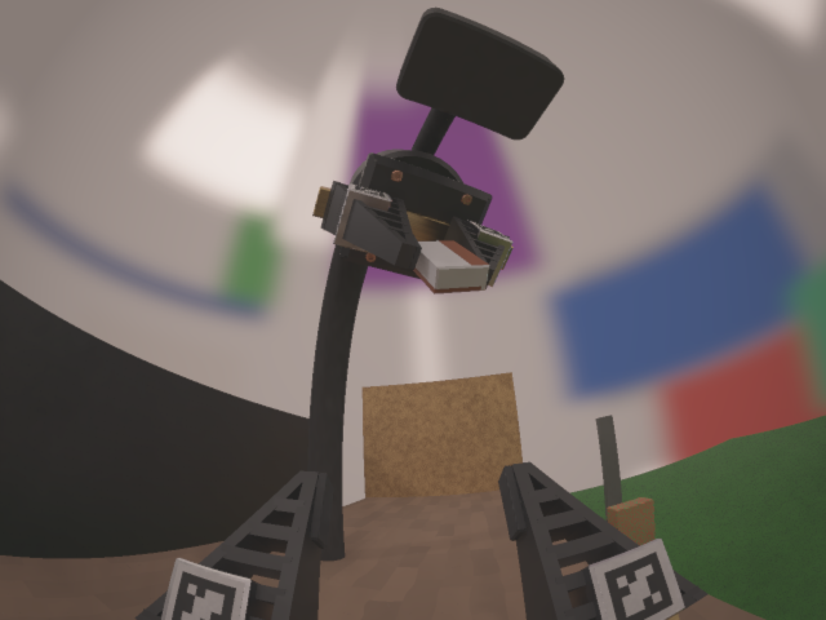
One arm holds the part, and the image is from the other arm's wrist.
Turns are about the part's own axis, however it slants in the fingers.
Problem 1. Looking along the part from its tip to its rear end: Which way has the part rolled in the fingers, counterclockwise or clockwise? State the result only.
Counterclockwise

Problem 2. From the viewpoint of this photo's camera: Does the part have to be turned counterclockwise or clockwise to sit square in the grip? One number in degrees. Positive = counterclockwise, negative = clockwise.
-15.3

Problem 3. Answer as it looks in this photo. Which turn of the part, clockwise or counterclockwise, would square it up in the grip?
Clockwise
